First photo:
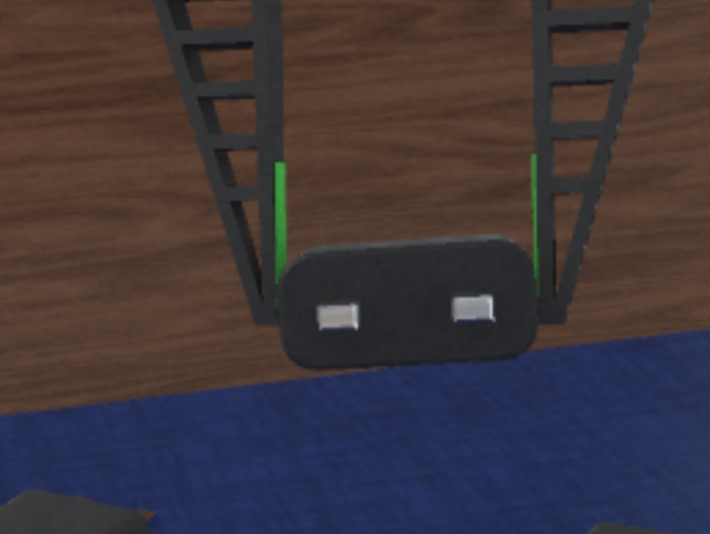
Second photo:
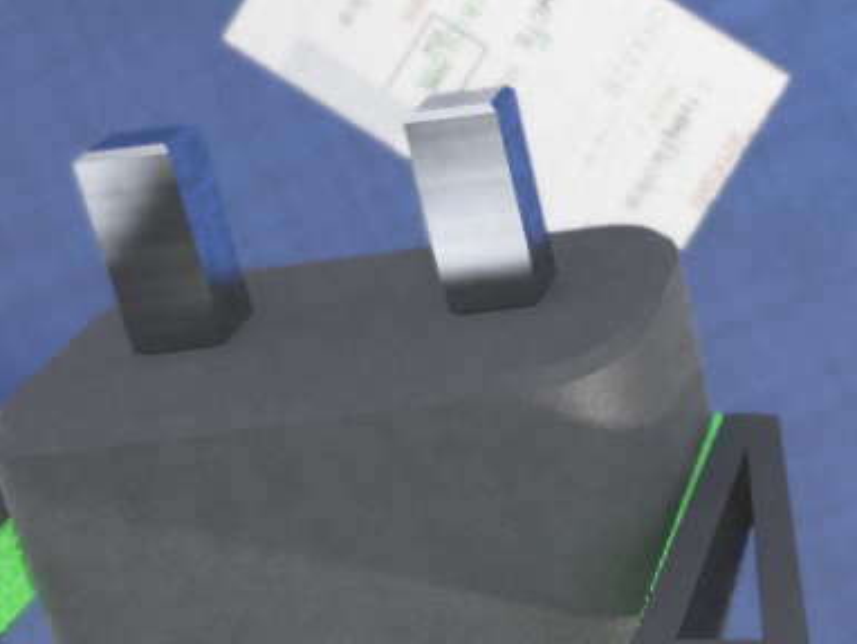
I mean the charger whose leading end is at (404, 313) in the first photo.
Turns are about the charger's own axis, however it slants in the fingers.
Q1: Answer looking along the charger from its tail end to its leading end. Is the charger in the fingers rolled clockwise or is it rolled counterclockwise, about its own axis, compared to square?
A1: clockwise
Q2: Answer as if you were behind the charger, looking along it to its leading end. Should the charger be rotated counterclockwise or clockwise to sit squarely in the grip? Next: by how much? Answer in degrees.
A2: counterclockwise, 3°
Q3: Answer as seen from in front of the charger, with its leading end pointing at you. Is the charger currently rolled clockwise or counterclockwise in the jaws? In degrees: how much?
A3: counterclockwise, 3°
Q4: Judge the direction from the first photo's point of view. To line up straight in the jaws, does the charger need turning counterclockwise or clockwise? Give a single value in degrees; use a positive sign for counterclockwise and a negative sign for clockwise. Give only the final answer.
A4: -3
